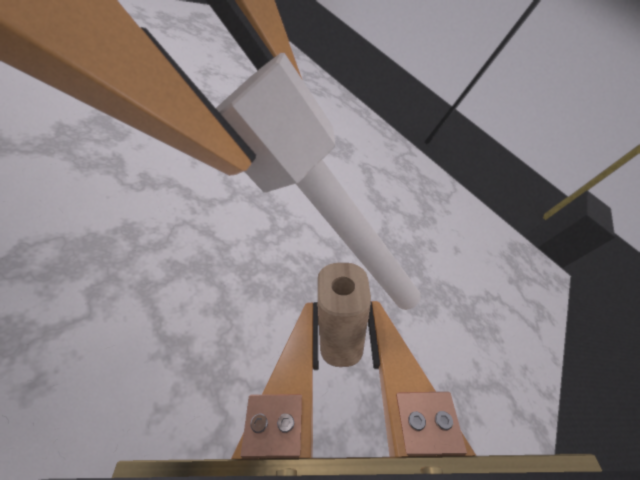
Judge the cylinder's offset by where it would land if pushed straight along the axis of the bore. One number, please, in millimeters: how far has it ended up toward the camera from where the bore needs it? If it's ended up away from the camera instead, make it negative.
+7 mm

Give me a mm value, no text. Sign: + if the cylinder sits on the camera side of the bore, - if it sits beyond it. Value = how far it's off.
7

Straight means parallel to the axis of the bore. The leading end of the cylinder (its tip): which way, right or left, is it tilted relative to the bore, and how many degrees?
Right, 33.2°

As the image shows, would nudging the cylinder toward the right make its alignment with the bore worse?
Yes

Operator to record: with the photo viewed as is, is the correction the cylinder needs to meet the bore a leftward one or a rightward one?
Leftward
